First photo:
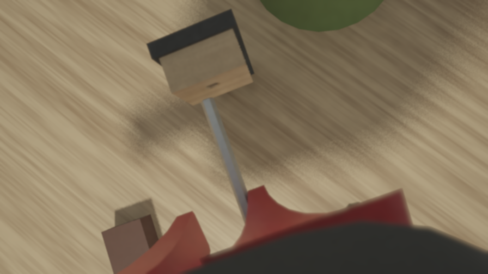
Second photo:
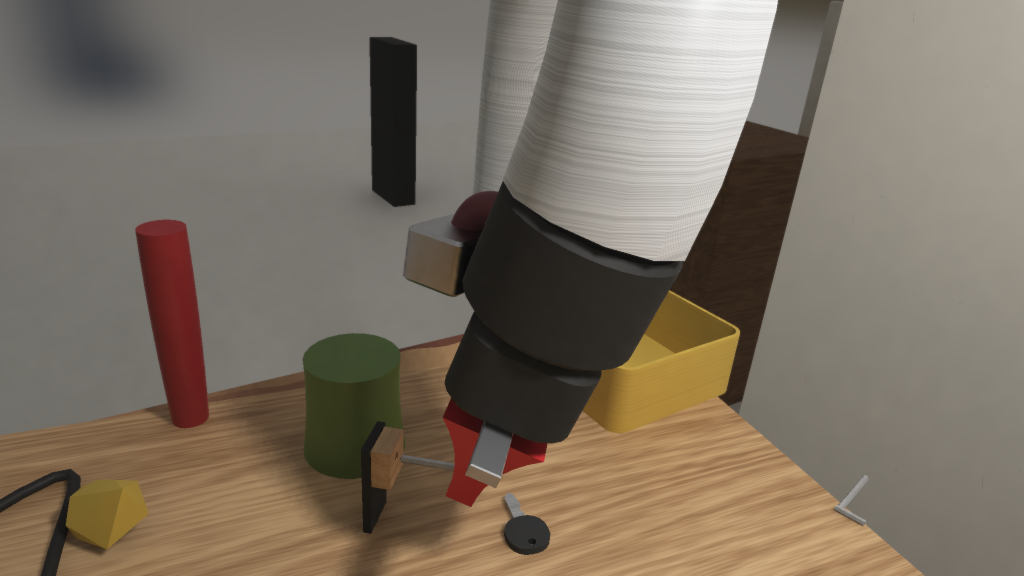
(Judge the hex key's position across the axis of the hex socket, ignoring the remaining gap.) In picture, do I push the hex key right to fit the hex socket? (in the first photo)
Yes

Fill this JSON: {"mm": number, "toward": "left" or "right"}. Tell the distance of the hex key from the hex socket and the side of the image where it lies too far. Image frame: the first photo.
{"mm": 3, "toward": "left"}
